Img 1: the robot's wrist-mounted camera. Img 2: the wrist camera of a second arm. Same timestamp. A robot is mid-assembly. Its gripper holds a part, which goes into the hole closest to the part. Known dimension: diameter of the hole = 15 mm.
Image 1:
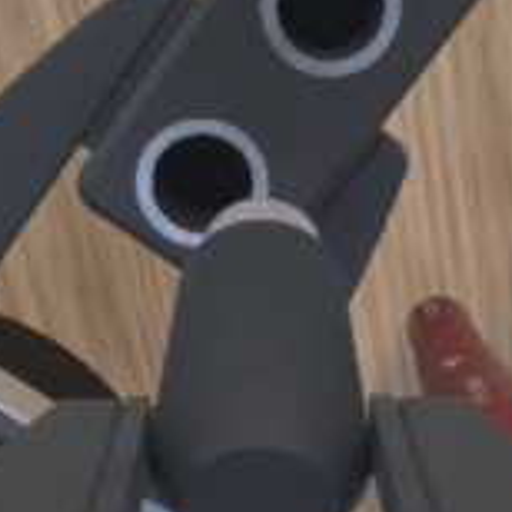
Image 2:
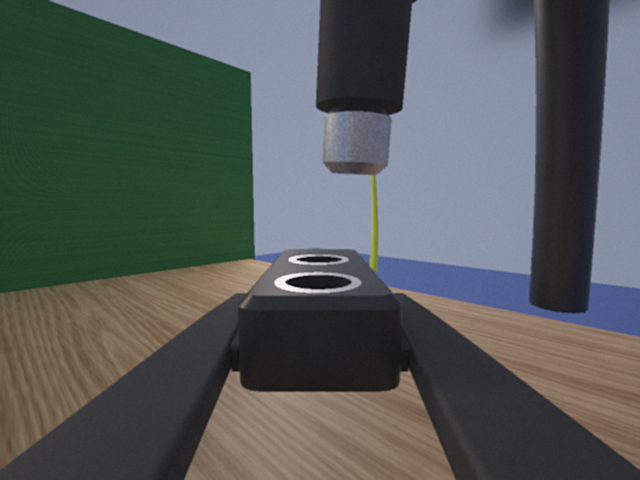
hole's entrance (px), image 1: (202, 184)
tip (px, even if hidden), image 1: (261, 248)
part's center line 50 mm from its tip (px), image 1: (259, 495)
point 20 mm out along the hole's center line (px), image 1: (194, 223)
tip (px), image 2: (354, 174)
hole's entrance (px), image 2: (318, 281)
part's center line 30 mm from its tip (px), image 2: (363, 27)
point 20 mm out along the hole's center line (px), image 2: (318, 190)
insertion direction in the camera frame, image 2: [0.00, 1.00, 0.10]
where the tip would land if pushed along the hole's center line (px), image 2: (353, 278)
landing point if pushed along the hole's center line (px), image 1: (261, 197)
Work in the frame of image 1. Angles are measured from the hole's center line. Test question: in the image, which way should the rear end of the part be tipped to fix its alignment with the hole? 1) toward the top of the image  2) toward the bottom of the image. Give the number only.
1
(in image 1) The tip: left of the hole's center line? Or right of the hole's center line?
right
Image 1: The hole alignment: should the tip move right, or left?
left
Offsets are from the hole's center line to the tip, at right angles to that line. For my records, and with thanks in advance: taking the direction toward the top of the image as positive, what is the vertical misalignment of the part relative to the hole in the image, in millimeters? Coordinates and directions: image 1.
-2.0 mm
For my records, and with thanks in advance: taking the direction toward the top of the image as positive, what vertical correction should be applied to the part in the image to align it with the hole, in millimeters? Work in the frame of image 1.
+2.0 mm
